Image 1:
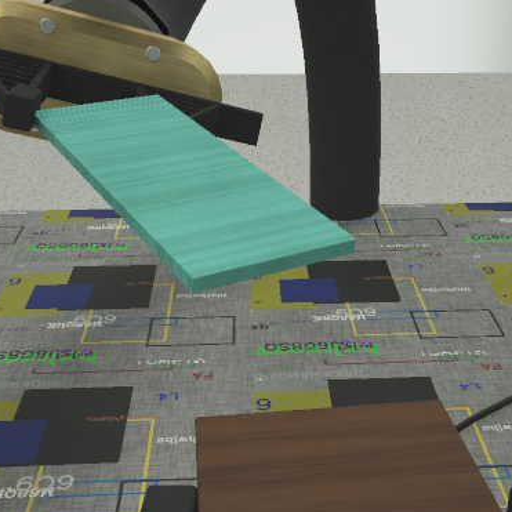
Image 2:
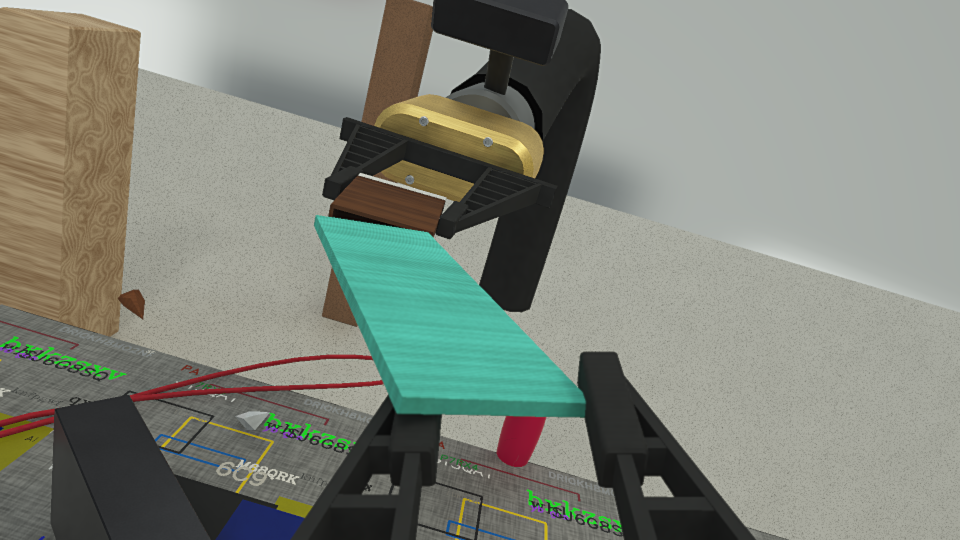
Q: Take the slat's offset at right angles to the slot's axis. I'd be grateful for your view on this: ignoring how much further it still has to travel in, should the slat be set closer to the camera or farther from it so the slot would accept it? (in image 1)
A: farther
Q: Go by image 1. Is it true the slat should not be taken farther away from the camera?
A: No
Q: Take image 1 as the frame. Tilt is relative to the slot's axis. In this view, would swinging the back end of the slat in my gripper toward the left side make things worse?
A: Yes
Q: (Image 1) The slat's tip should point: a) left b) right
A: a
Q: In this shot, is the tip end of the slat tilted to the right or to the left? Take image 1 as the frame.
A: It's tilted to the right.
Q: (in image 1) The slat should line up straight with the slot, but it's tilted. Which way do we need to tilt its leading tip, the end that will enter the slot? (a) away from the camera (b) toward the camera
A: b
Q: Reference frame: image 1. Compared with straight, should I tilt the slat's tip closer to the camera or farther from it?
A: Closer to the camera.
